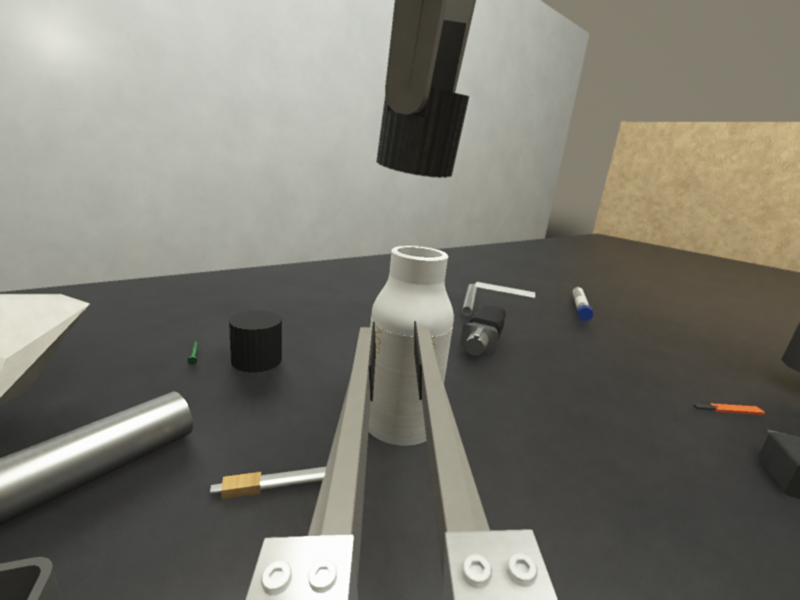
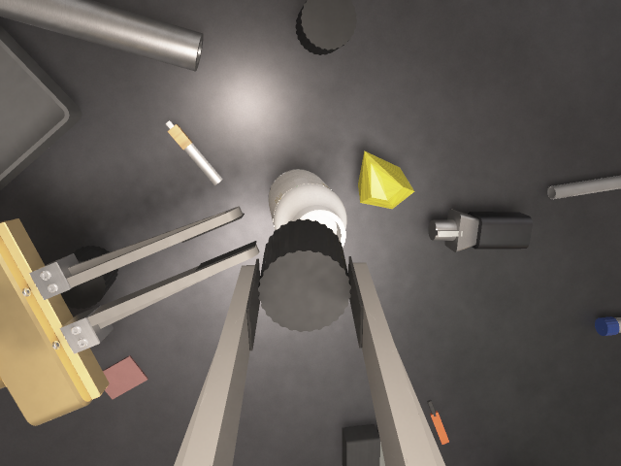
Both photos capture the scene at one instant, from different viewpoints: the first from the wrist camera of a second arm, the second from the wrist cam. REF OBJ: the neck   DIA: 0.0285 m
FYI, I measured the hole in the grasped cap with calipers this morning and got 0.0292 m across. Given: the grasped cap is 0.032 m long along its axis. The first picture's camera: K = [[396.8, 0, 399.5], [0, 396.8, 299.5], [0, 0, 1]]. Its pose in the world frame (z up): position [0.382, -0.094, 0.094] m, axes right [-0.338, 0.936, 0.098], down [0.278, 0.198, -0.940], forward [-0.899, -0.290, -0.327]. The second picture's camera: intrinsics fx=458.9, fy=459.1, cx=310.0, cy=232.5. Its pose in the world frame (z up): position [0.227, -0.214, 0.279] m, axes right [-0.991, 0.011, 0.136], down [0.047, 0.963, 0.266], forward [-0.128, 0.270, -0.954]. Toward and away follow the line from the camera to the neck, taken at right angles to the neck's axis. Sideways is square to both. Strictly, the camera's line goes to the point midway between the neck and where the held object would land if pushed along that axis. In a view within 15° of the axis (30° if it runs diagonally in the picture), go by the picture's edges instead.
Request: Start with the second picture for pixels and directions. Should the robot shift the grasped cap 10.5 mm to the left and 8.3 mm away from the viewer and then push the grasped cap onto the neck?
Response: No. That move goes the wrong way. Tilt the grasped cap's tail end 9° to the right and 3° toward the viewer, pivoting on its leading end. Move the grasped cap 10.5 mm to the right and 8.3 mm away from the viewer. Then push it straight on.

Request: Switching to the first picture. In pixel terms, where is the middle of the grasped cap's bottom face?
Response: [414, 168]

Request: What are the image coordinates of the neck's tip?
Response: [419, 252]

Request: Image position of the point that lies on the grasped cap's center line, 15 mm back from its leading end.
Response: [420, 132]

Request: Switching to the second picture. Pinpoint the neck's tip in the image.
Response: [319, 236]

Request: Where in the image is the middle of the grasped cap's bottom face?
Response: [303, 256]

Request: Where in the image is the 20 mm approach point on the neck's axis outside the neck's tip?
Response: [325, 248]

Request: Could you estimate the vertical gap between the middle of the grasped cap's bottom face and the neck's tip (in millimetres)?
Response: 40.0 mm

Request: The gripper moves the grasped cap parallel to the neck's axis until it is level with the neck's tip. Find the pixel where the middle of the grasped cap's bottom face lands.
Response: [294, 231]

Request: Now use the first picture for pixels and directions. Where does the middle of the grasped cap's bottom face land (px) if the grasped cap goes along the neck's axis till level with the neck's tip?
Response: [405, 255]

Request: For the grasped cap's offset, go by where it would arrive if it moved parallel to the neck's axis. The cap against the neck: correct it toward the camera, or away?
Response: away
